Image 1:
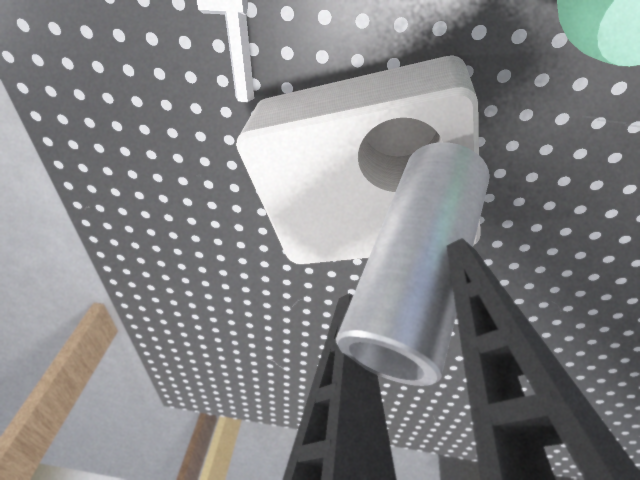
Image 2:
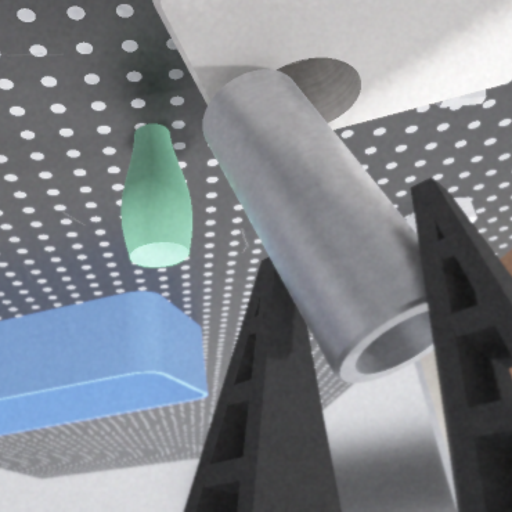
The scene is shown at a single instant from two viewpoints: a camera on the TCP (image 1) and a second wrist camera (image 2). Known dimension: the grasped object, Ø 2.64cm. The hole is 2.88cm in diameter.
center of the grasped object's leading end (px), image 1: (446, 174)
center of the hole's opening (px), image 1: (400, 157)
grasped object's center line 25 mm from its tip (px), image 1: (427, 232)
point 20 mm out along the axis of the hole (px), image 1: (400, 192)
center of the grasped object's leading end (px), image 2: (252, 115)
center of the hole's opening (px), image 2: (306, 97)
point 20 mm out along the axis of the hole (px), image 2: (322, 161)
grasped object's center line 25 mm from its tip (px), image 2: (296, 181)
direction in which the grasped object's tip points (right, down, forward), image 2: [-0.36, -0.67, 0.65]
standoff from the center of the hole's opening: 5.4 mm
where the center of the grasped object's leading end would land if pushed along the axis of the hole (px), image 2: (249, 98)
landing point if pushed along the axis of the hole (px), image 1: (444, 165)
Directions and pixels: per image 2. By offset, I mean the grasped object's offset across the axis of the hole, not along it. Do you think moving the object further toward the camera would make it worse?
Yes
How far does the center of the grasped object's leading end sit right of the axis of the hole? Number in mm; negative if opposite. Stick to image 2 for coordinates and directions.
-14.4
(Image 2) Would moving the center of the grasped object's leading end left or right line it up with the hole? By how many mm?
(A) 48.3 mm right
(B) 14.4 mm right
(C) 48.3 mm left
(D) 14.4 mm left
B
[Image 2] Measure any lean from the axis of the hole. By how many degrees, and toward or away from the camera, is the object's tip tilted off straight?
9 degrees, away from the camera.
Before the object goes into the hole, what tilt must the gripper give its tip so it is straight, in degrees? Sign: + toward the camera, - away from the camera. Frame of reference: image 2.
+9°
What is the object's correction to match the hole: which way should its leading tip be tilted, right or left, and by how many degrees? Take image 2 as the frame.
Right, 17 degrees
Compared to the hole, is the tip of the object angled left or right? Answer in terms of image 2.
Left.
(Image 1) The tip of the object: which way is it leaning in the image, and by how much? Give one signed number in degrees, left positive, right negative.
-17°
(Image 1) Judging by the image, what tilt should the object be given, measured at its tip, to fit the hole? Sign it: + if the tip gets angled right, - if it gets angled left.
-17°
